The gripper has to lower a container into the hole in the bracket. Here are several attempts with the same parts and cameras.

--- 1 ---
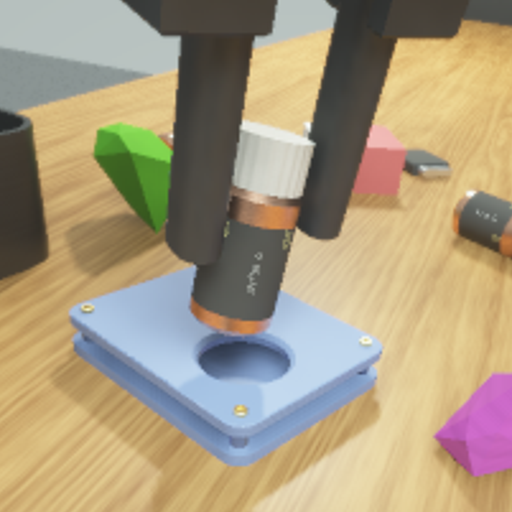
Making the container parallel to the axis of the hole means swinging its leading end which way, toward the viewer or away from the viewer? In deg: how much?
7° away
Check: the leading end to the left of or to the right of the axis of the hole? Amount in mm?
4.7 mm left
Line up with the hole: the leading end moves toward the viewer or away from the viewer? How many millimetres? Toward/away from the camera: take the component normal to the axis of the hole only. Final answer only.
2.8 mm away
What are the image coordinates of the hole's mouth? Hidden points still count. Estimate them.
(244, 355)
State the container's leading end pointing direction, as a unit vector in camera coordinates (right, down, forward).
[-0.25, 0.85, 0.47]

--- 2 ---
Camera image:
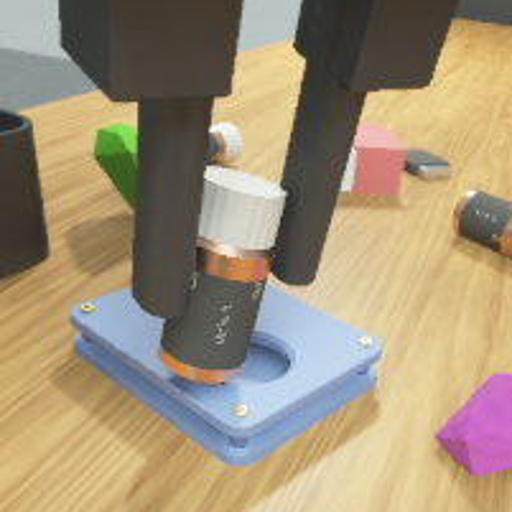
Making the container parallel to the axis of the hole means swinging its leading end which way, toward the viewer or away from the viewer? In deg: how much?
6° away
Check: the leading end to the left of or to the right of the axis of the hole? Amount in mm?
12.0 mm left
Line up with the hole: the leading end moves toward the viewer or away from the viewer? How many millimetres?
12.8 mm away
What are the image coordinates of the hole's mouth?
(244, 355)
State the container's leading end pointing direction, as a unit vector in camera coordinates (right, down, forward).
[-0.26, 0.84, 0.47]
